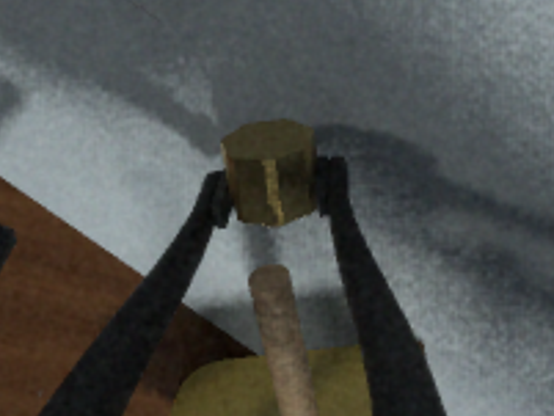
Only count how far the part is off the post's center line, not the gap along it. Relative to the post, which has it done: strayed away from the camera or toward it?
away
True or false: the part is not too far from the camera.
False
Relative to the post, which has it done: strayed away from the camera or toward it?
away
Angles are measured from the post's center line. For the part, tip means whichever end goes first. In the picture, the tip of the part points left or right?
left
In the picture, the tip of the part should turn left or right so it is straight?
right
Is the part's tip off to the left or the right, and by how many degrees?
The left, 3°
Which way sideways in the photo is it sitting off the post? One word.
right
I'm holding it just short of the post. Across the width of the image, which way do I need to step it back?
To the left.
